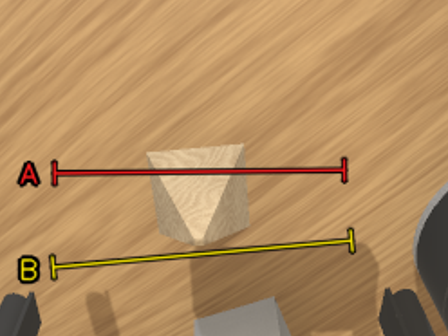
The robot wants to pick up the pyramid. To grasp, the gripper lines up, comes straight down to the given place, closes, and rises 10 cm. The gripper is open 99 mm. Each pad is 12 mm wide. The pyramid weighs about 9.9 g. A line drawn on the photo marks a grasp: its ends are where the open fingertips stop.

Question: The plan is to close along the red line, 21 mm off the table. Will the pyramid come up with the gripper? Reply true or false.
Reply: false
